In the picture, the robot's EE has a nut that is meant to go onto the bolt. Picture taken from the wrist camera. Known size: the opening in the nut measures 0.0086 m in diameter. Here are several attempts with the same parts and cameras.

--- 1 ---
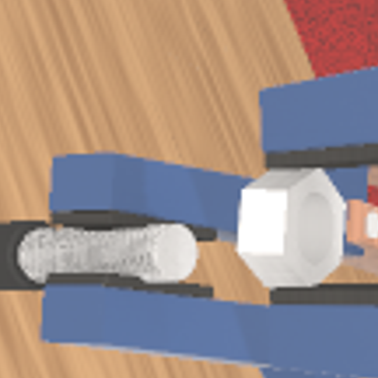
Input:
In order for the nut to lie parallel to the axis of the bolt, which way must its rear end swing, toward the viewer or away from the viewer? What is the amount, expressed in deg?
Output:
10° toward
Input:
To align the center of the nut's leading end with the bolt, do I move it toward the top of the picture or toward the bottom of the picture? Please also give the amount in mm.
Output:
2.9 mm down
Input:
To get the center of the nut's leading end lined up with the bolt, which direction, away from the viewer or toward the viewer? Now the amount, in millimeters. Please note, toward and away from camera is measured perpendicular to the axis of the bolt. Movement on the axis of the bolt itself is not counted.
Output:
3.0 mm away
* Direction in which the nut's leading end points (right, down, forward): [-0.84, -0.04, 0.55]

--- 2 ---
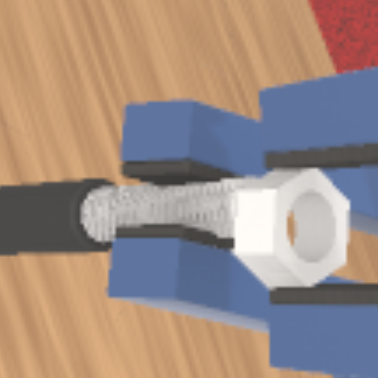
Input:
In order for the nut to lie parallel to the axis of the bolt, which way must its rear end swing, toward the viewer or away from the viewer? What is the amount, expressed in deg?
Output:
0°
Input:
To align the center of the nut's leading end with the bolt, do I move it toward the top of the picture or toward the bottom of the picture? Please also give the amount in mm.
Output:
2.8 mm up
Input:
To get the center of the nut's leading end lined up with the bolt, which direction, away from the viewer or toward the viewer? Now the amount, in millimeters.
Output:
3.7 mm away
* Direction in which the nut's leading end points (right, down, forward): [-0.73, 0.01, 0.68]

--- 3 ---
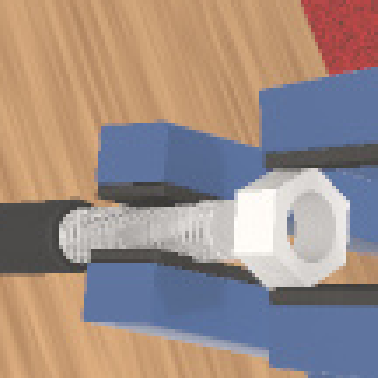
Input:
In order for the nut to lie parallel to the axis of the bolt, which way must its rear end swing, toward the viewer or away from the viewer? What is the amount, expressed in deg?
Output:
0°
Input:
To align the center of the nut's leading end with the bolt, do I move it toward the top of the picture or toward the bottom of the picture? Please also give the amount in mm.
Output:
0.0 mm
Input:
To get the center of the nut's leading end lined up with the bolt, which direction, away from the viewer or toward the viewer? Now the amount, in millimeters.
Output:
0.0 mm
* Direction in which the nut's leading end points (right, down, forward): [-0.73, 0.01, 0.68]

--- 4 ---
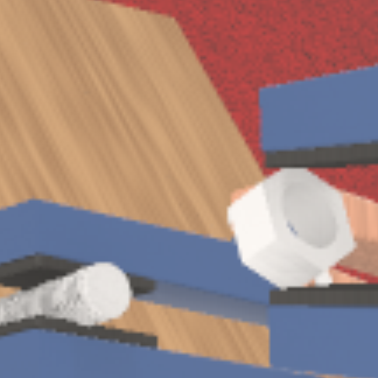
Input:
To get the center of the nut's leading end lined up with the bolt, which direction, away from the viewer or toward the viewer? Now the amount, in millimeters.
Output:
4.6 mm toward
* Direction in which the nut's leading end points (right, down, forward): [-0.64, 0.43, 0.64]

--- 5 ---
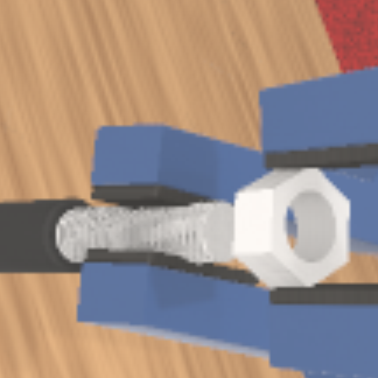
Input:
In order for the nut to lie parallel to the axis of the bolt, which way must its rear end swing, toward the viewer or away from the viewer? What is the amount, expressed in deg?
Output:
1° away
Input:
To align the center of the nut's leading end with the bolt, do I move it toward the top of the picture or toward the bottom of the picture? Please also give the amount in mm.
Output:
0.2 mm down
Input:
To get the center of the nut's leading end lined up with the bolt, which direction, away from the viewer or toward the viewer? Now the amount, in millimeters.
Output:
0.0 mm
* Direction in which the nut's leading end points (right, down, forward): [-0.71, 0.04, 0.71]

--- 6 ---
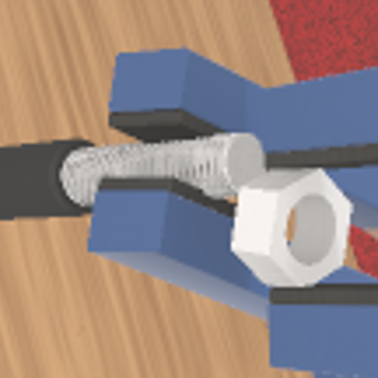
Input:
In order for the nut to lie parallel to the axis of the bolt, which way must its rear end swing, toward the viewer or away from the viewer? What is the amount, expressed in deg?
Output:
3° away
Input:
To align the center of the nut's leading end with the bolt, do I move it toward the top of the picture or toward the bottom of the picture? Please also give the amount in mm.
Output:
7.4 mm up
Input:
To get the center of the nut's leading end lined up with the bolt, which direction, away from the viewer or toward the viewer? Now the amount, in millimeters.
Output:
1.7 mm toward
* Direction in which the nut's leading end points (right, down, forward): [-0.72, -0.12, 0.69]
